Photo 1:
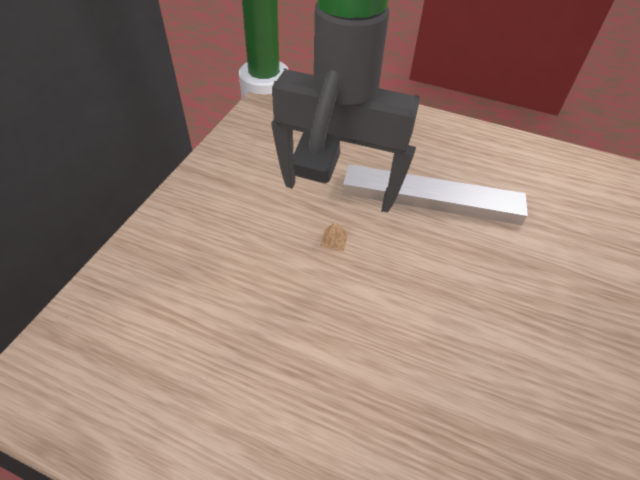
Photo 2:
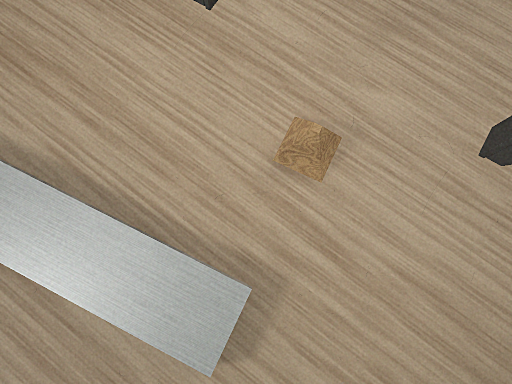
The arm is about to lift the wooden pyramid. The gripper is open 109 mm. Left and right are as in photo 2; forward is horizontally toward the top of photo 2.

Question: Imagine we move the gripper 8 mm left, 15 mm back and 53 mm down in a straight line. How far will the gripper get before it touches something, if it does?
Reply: All the way
